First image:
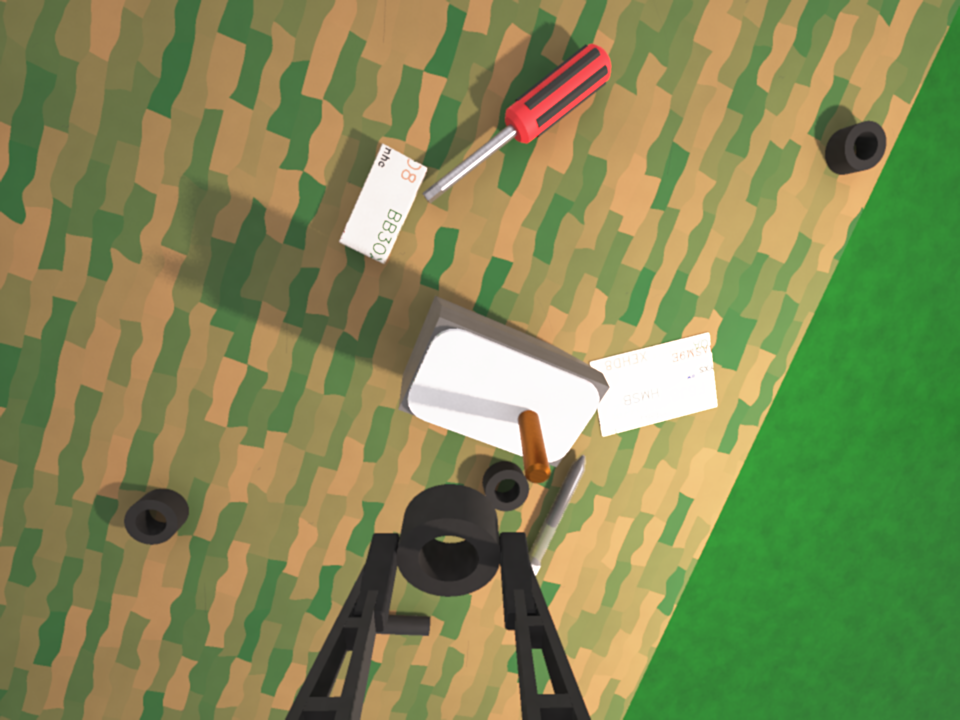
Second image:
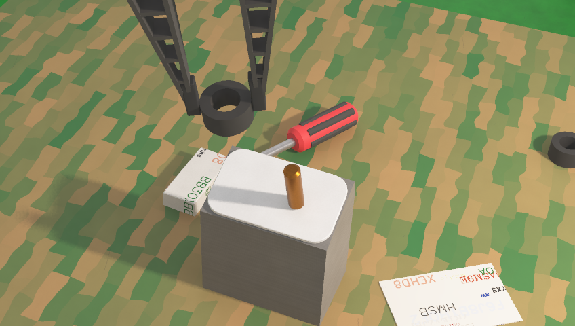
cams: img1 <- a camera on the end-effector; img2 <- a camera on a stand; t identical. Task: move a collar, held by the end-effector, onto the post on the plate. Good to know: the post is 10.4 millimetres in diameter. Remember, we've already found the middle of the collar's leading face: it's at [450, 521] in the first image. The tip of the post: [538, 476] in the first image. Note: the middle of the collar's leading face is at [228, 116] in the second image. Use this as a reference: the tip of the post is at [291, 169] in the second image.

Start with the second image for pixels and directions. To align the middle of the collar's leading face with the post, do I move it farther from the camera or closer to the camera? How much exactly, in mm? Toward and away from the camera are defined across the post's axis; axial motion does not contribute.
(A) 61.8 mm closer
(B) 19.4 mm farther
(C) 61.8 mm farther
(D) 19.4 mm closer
D
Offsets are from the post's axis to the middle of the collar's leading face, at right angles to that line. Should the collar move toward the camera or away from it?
toward
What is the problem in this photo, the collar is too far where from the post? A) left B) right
A
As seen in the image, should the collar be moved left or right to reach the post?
Right
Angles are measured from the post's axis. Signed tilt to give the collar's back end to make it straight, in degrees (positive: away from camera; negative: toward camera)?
-4.5°
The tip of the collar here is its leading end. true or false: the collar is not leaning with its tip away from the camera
true
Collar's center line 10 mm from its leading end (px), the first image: [449, 546]
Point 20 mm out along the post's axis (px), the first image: [544, 514]
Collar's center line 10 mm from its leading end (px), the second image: [226, 105]
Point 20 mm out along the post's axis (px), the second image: [289, 151]
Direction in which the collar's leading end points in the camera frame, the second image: [0.07, 0.59, 0.81]
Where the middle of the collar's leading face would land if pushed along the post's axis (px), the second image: [236, 152]
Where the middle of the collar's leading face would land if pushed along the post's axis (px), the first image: [455, 445]
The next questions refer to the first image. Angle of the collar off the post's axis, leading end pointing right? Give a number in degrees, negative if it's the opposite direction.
-1.0
